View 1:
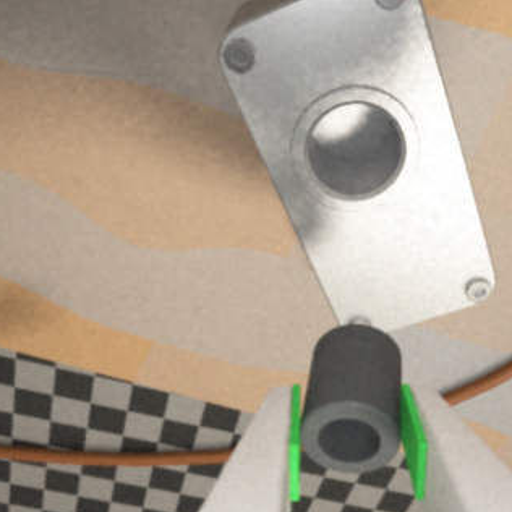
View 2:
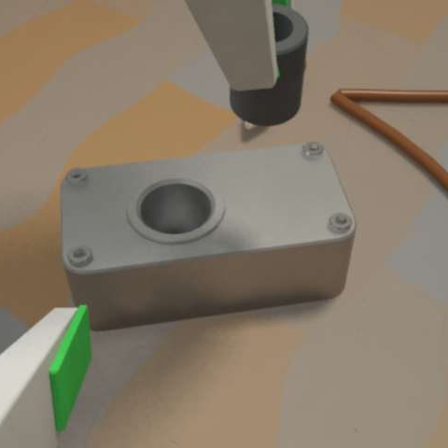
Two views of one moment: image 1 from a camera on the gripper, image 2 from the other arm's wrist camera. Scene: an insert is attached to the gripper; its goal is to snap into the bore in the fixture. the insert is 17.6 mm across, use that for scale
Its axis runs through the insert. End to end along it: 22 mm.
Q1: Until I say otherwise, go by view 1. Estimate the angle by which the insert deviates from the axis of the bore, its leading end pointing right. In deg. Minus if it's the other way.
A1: +7

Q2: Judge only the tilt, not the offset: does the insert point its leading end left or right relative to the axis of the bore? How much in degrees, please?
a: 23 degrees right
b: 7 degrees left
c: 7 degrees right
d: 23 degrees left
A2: c

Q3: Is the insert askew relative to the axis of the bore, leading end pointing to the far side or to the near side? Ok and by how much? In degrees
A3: 0 degrees

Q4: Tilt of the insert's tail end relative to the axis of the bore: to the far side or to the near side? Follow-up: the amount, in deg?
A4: 0 degrees

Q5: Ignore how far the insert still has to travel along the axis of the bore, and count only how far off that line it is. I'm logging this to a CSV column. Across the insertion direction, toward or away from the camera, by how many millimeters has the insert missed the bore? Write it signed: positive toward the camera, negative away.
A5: -25.3
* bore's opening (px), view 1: [355, 153]
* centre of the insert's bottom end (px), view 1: [357, 359]
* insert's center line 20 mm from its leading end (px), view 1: [349, 433]
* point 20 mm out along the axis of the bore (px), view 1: [360, 189]
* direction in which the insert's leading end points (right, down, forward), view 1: [0.11, -0.61, 0.79]
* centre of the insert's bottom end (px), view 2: [265, 100]
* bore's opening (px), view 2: [175, 205]
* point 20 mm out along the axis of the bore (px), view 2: [171, 153]
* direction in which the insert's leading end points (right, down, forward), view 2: [-0.01, 0.56, 0.83]
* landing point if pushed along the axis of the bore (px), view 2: [260, 220]
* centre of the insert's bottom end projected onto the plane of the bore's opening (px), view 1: [347, 253]
